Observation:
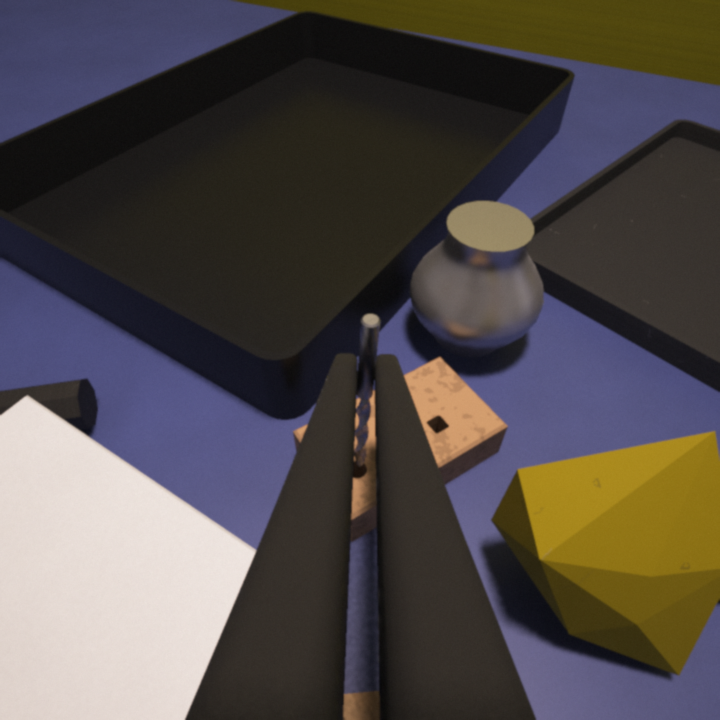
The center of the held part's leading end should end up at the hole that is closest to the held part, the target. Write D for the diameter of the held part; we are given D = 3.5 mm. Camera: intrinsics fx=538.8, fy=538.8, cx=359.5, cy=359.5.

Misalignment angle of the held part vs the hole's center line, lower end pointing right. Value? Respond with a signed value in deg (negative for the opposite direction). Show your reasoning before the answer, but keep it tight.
Lower end at (358, 460)
30 mm back along its center line: (365, 386)
If it were straight, that would be at (358, 386)
The difference has a component of 6.5 px right
At about 4.78 px/mm, that's 6.5 / 4.78 = 1.4 mm
Its back end leans asin(1.4 / 30) = 3° that way, so its lower end points left
So: -3
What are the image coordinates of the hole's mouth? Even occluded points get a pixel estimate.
(357, 469)
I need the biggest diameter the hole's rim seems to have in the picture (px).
20 px
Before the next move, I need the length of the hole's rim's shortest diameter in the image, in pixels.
17 px
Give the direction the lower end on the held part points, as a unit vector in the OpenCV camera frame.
[-0.05, 0.66, 0.75]
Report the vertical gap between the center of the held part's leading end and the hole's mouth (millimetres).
2.3 mm
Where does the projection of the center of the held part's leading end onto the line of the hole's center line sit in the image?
(357, 465)
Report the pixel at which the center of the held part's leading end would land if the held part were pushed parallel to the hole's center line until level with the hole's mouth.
(358, 465)
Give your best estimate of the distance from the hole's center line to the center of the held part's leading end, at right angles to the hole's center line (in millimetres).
1.3 mm
